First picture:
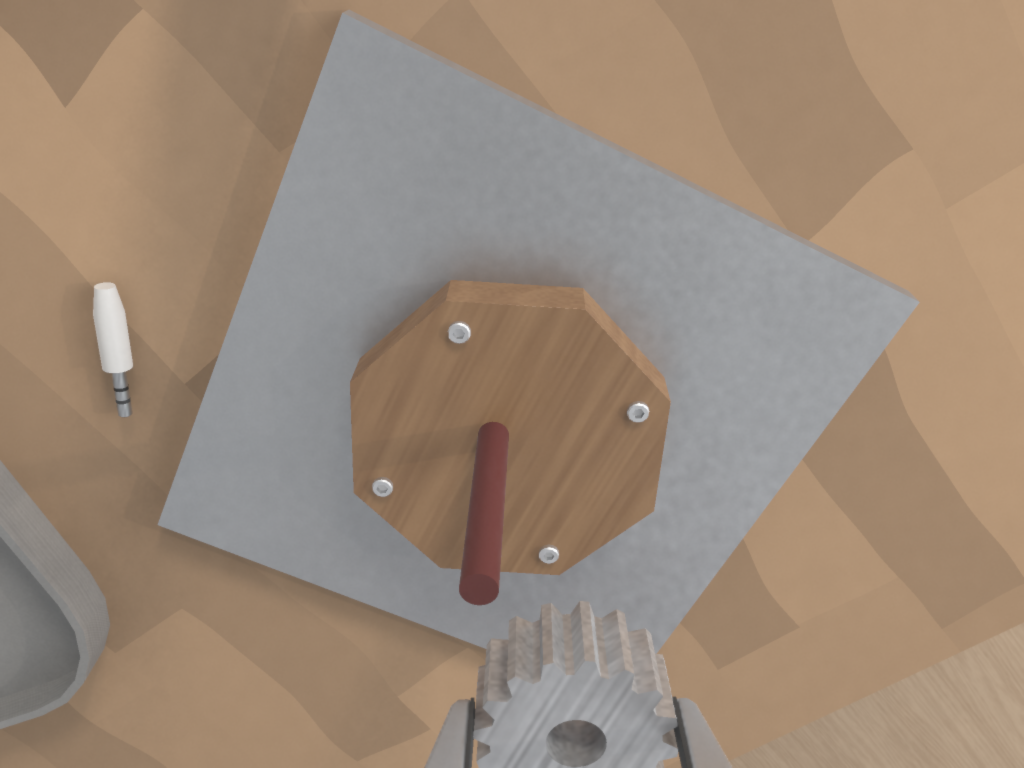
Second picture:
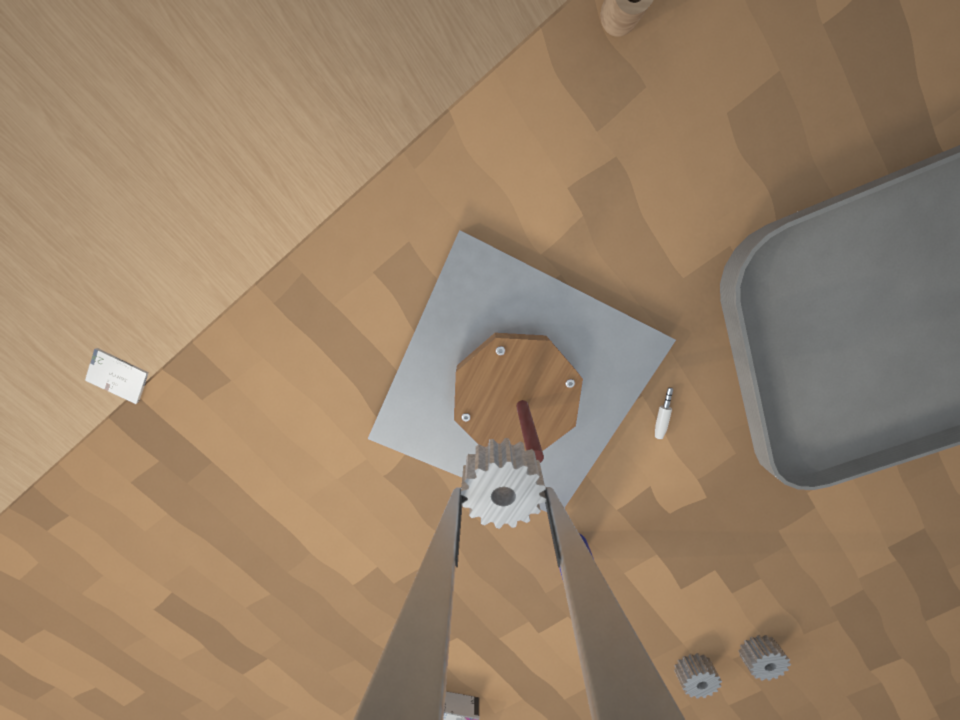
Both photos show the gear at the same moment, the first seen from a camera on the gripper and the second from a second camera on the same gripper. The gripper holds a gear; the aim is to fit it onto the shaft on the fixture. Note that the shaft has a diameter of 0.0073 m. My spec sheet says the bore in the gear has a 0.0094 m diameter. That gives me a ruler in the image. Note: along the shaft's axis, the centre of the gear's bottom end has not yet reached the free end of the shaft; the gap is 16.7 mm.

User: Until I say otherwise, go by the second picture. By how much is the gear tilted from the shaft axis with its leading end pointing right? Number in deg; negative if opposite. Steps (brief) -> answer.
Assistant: Leading end at [501, 470]
10 mm back along its center line: [502, 488]
If it were straight, that would be at [503, 486]
The difference has a component of 0.8 px left
At about 2.63 px/mm, that's 0.8 / 2.63 = 0.3 mm
Its back end leans asin(0.3 / 10) = 2° that way, so its leading end points right
Final answer: +2
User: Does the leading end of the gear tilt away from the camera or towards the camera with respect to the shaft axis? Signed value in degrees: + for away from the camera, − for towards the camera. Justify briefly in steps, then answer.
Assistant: If it were straight, the gear would be seen about 35° from end-on
It's seen about 39° from end-on
Its back end leans 39 - 35 = 4° away from the camera, so its leading end points towards the camera
Final answer: -4
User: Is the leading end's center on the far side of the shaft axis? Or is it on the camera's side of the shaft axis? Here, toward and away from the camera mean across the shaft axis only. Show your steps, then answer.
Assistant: The second picture: leading end at [501, 470], shaft at [535, 457]
The first picture: leading end at [571, 678], shaft at [478, 589]
Let g be the gap along the axis, d the offset away from the second picture's camera, and s the offset to the right in the second picture
s ≈ -15.4 mm
In the second picture it looks 1.9 mm out along the axis: 0.55 g + 0.83 d + 0.07 s = 1.9
In the first picture it looks 13.1 mm out along the axis: 0.65 g - 0.73 d + 0.21 s = 13.1
Solving: g = 16.7 mm, d = -7.5 mm
Final answer: Camera's side
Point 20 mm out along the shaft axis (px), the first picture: [471, 671]
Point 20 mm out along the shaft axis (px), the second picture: [543, 485]
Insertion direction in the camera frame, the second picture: [0.00, -0.31, 0.95]
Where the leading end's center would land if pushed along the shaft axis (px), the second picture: [499, 448]
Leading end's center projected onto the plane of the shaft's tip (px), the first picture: [569, 610]
